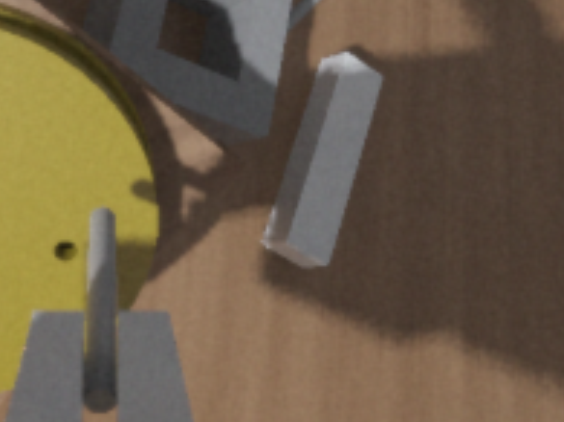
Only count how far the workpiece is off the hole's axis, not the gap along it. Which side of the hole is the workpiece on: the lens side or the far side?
the lens side
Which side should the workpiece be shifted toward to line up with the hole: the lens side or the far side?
the far side
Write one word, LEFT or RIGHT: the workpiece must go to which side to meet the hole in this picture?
LEFT
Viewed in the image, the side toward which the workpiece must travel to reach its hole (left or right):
Left
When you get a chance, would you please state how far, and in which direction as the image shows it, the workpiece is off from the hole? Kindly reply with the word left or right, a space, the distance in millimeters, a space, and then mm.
right 6 mm
